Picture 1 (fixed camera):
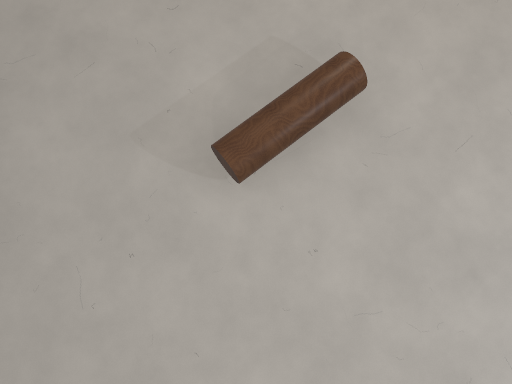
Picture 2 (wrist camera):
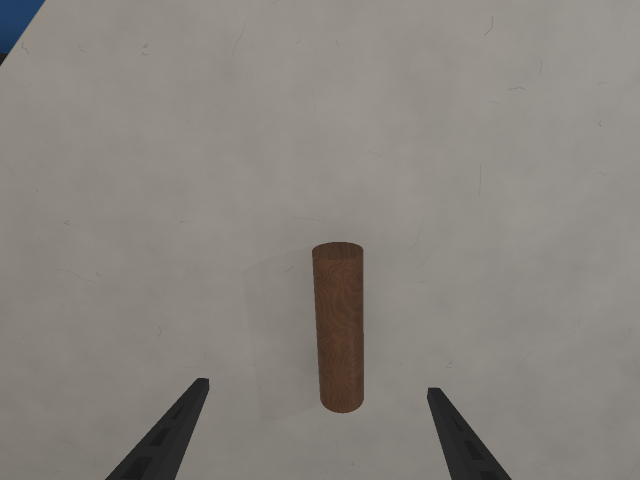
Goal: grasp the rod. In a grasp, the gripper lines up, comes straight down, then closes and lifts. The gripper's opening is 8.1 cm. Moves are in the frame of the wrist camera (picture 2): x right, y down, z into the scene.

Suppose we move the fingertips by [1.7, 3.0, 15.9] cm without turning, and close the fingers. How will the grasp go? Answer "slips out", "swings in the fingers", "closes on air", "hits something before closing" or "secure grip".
slips out

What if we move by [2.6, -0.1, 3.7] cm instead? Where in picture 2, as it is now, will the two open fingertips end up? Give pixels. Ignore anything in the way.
[288, 350] and [458, 356]

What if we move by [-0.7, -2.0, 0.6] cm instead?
[196, 324] and [404, 332]

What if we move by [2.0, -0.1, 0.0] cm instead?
[262, 382] and [480, 391]

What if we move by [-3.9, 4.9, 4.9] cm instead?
[163, 439] and [321, 446]

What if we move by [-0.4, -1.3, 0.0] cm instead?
[199, 348] and [417, 356]

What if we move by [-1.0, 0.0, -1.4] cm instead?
[164, 400] and [408, 410]
